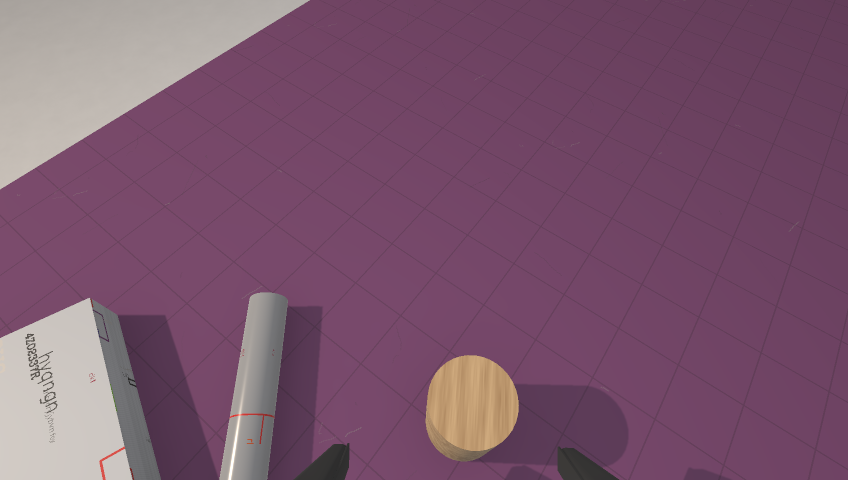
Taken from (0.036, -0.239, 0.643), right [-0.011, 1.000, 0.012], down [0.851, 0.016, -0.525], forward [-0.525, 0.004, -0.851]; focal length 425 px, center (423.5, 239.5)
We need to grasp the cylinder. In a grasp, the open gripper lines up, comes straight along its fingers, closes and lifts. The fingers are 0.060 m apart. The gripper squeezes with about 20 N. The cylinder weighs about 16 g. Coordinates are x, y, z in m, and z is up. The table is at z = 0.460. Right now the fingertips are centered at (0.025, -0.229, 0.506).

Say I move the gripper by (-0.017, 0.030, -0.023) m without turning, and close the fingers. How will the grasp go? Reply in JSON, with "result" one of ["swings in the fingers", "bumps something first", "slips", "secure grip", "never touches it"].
{"result": "bumps something first"}

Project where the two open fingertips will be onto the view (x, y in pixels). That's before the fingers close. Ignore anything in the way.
(446, 408) and (614, 411)
